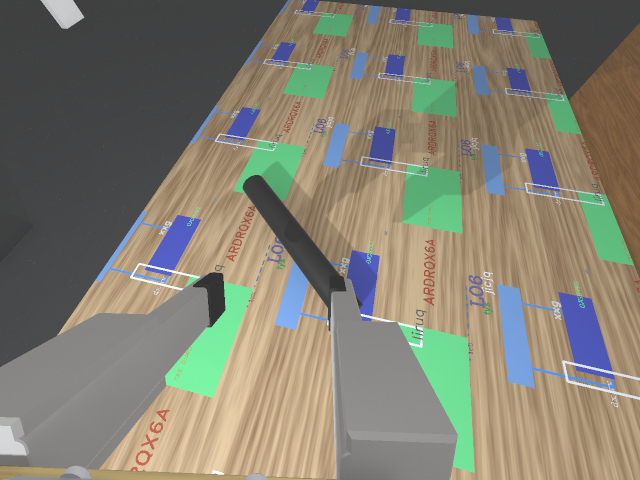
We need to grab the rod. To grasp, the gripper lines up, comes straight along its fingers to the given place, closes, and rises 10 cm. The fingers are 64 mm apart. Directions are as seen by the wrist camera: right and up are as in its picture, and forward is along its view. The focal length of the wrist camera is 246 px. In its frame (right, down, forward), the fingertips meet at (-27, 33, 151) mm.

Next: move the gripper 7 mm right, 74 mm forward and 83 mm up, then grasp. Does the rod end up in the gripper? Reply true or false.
false
